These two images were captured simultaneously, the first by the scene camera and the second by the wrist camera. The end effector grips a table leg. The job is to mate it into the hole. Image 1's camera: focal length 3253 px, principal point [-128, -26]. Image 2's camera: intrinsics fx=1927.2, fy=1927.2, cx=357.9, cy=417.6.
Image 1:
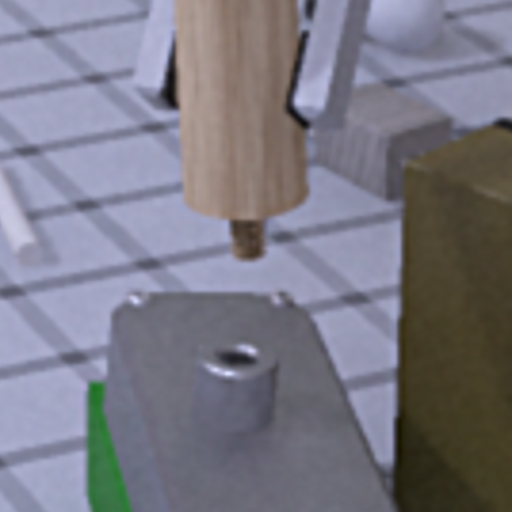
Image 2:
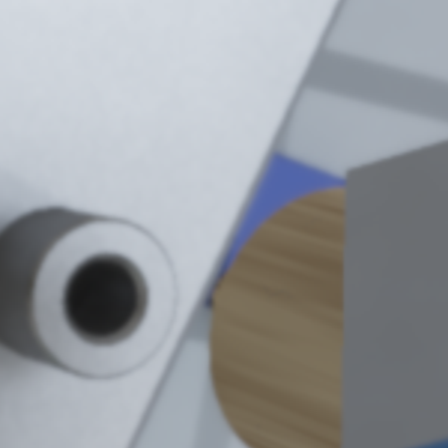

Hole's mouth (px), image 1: [238, 355]
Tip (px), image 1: [249, 254]
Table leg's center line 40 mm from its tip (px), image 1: [237, 32]
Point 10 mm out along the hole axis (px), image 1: [243, 302]
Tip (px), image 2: [241, 300]
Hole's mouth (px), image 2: [106, 299]
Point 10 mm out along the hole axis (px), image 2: [159, 313]
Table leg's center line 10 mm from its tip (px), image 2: [320, 327]
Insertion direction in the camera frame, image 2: [-0.53, -0.17, 0.83]
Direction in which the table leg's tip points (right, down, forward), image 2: [-0.61, -0.24, 0.75]
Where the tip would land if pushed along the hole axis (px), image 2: [124, 271]
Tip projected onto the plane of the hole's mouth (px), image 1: [238, 363]
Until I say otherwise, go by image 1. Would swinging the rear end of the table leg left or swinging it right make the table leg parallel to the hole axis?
Right
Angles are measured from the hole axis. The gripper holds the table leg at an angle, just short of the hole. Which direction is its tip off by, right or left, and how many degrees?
Right, 8 degrees
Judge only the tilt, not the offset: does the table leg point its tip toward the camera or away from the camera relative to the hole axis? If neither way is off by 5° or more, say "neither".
neither
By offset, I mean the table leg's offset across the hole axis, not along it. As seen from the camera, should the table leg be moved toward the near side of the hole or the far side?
far
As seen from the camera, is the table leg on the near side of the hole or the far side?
near
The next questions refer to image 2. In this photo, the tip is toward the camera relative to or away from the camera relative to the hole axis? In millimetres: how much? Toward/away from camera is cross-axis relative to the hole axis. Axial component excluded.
Away, 1 mm
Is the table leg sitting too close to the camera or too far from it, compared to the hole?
Too far
